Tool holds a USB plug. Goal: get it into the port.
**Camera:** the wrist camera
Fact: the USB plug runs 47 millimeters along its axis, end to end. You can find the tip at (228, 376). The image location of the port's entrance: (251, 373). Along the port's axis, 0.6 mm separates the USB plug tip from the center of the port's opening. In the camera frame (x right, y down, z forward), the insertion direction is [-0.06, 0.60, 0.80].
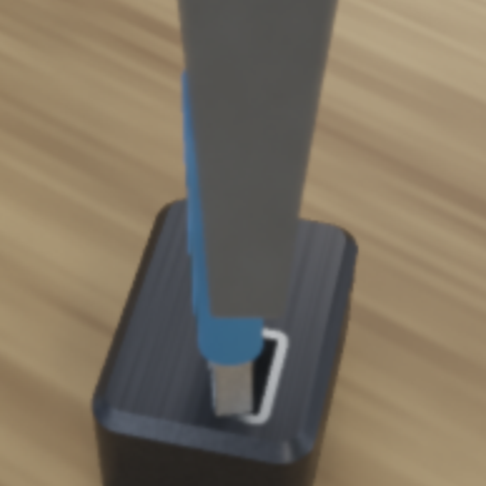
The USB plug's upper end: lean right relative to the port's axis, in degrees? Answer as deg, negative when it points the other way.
-1

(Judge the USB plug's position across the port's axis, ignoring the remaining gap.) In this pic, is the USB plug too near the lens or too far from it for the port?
Too near

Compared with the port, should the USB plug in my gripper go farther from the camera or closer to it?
It should go farther from the camera.

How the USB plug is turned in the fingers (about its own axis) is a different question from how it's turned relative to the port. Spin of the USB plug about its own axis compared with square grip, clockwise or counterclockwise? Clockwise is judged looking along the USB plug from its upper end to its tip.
Counterclockwise

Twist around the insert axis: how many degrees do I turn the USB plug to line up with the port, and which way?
20°, clockwise

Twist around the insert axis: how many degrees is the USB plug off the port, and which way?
20°, counterclockwise

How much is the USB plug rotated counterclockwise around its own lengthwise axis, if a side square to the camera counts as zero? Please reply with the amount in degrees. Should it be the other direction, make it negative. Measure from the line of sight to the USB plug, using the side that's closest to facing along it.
+6
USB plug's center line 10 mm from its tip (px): (227, 328)
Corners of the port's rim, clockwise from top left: (243, 332), (279, 339), (259, 416), (221, 409)
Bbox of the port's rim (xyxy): [221, 332, 279, 416]
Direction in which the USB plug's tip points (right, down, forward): [-0.04, 0.61, 0.79]
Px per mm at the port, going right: 7.8
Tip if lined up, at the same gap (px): (251, 370)
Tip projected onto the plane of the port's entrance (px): (228, 379)
